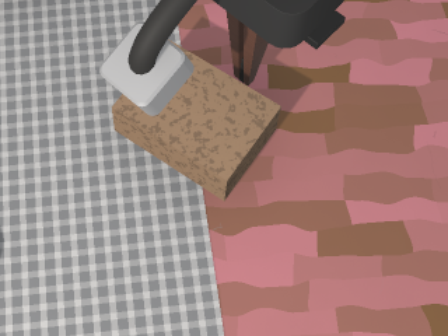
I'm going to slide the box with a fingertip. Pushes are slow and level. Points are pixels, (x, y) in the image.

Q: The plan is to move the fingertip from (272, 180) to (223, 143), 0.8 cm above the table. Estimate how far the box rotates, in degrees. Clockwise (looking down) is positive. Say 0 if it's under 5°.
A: 0
